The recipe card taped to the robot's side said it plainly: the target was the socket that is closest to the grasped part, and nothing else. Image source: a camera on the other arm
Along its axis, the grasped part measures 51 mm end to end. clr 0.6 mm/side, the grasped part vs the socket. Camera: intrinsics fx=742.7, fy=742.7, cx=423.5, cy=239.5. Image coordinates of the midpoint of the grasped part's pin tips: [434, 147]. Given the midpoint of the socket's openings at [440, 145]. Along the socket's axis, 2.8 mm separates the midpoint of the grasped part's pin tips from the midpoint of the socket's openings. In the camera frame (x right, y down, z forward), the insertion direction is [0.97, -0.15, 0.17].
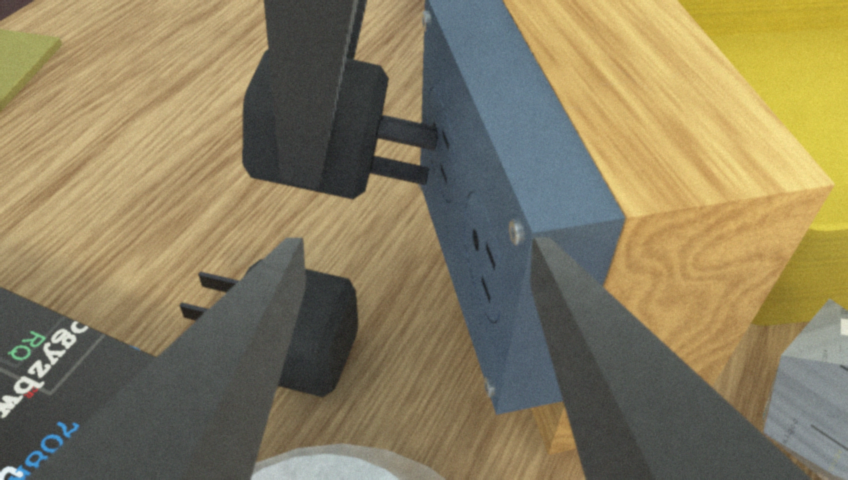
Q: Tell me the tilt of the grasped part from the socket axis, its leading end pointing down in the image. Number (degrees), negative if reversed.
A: +20

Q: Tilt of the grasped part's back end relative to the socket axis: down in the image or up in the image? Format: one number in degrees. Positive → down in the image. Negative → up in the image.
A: -20

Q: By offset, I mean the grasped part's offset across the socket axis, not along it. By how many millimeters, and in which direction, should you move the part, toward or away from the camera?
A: 4.6 mm away from the camera

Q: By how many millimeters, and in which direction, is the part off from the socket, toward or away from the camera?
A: 4.6 mm toward the camera

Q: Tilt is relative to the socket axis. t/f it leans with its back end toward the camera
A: false

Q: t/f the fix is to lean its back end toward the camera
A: true
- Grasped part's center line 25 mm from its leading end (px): [346, 128]
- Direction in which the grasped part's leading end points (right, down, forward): [0.98, 0.21, 0.06]
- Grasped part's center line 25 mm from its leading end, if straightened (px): [345, 159]
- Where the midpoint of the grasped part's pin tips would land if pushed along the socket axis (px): [443, 146]
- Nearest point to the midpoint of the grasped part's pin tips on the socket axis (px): [430, 146]
